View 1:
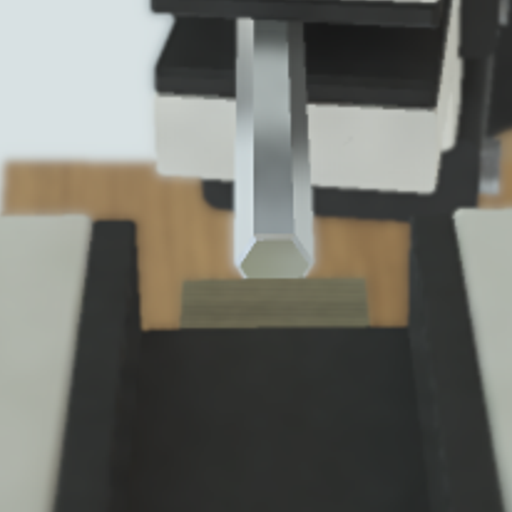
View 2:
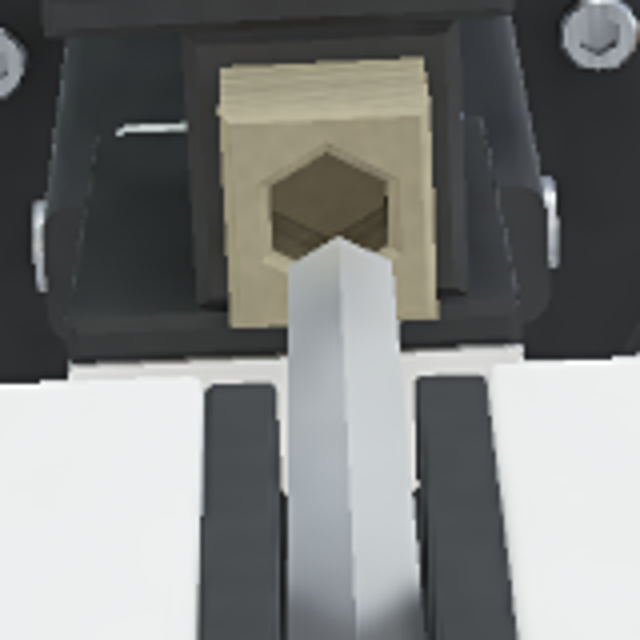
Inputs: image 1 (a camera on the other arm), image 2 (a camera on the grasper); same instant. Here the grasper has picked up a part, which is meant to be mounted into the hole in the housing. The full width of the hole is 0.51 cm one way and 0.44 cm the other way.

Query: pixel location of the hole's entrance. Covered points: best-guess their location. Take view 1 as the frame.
(274, 342)
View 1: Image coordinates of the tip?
(274, 266)
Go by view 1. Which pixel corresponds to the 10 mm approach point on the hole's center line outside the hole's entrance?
(272, 232)
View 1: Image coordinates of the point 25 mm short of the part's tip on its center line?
(270, 47)
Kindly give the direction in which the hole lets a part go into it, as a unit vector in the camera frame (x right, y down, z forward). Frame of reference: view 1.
[-0.03, 0.45, -0.89]
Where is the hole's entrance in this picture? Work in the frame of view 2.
(329, 220)
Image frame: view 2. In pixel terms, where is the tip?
(340, 289)
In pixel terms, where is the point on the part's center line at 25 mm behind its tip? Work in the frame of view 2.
(355, 611)
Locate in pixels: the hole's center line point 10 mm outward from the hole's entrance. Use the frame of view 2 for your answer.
(334, 318)
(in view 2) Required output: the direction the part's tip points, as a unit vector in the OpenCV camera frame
[0.03, -0.31, 0.95]
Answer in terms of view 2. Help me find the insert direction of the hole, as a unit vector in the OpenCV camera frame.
[0.03, -0.31, 0.95]
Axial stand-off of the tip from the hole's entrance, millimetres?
7 mm
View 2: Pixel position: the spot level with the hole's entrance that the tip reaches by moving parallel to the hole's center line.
(336, 221)
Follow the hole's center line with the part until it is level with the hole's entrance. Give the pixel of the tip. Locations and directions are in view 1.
(275, 346)
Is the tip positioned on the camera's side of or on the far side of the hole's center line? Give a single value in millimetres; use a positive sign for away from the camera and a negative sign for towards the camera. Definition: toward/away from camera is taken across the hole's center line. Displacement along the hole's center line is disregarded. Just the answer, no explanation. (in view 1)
0
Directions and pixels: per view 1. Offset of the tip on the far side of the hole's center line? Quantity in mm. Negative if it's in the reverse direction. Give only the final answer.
0
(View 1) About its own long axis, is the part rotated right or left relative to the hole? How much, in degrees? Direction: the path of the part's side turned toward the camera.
0 deg
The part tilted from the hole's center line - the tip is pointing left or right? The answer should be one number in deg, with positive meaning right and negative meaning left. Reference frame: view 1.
0
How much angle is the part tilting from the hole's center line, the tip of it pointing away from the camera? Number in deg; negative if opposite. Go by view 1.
0
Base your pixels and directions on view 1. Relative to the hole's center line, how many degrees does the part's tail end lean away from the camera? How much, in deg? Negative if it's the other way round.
0
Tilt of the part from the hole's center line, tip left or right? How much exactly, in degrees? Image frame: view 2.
0 deg
